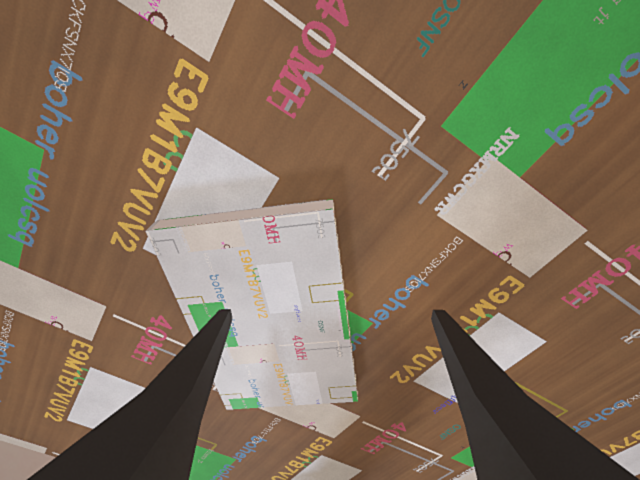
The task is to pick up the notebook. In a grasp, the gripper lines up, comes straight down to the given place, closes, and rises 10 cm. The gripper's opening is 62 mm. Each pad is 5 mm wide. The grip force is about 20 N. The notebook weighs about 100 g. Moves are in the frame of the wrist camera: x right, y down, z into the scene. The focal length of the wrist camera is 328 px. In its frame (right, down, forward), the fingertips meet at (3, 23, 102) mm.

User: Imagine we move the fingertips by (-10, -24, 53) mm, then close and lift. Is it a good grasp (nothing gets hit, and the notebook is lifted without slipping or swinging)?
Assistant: No.

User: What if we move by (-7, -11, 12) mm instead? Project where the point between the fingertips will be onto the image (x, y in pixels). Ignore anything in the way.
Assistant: (309, 274)

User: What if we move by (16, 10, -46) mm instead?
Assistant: (435, 431)
